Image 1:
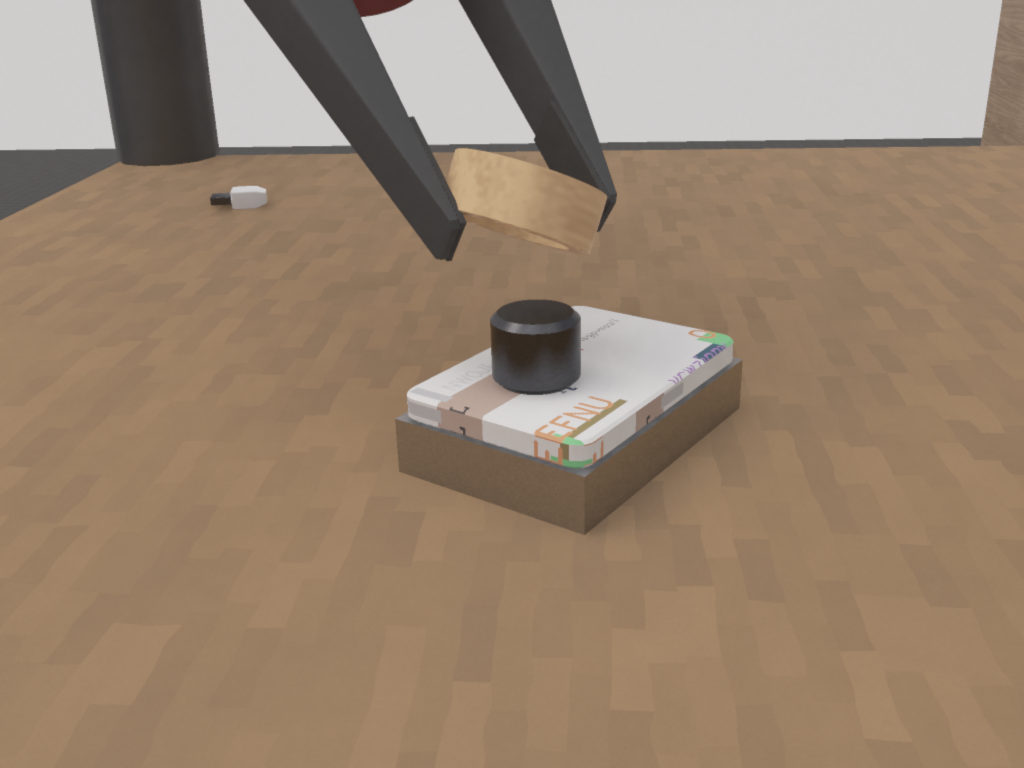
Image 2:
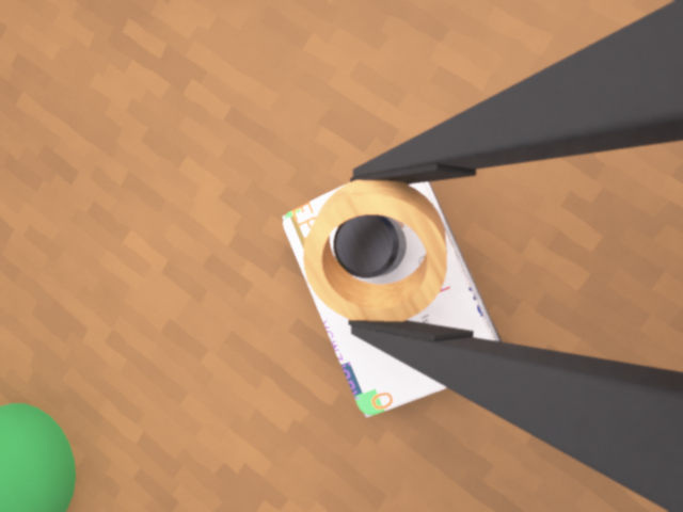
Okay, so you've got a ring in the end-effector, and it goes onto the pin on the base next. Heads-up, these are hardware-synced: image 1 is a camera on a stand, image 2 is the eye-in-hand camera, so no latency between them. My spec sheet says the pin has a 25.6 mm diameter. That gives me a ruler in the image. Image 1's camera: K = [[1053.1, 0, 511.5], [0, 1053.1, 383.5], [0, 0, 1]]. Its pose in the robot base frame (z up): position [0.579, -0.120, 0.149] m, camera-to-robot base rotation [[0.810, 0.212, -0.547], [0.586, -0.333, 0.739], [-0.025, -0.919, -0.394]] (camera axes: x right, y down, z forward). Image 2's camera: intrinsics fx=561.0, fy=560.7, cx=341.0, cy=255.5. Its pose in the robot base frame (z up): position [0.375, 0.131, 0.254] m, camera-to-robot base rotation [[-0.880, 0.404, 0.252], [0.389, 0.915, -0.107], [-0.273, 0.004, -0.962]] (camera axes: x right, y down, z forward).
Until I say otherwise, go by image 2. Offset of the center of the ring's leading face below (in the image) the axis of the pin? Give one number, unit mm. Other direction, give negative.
-1

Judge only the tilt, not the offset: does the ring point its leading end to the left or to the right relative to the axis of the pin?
Left

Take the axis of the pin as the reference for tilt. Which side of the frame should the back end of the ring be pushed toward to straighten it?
Left

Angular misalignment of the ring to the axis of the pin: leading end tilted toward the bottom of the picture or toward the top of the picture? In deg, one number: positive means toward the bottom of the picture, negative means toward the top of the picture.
-25.3
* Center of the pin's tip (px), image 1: (535, 311)
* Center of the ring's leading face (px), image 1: (513, 232)
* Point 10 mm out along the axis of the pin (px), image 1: (534, 277)
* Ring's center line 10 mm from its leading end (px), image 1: (524, 197)
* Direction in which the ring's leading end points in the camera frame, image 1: [-0.29, 0.95, 0.07]
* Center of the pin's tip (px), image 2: (364, 244)
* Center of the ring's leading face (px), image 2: (378, 241)
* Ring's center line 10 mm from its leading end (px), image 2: (375, 254)
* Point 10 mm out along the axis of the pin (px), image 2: (357, 243)
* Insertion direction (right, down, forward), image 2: [0.27, 0.00, 0.96]
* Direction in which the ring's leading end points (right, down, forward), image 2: [0.14, -0.43, 0.89]
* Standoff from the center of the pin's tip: 21 mm
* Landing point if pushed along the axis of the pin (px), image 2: (390, 242)
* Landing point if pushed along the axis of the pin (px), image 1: (515, 302)

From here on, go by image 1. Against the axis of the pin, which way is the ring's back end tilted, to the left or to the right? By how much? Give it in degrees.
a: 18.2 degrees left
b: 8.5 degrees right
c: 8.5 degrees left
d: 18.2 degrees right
d
